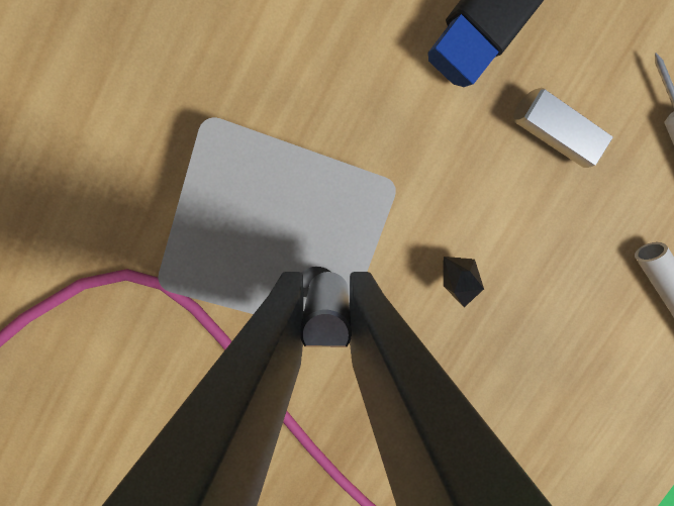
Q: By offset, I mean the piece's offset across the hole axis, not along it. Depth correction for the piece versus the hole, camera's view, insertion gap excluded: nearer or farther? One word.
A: nearer

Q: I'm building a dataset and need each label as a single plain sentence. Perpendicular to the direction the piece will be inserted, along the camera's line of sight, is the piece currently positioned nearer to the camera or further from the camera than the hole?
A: It is positioned further from the camera.

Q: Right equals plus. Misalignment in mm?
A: 3.8 mm

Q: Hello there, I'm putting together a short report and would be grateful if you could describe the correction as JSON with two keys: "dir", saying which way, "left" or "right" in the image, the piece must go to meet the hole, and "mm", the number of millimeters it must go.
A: {"dir": "left", "mm": 3.8}

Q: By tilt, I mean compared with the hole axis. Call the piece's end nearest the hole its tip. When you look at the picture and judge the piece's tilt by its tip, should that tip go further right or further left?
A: The tip should go further left.

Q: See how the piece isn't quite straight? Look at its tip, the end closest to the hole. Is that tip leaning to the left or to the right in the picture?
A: Right

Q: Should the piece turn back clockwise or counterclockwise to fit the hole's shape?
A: clockwise
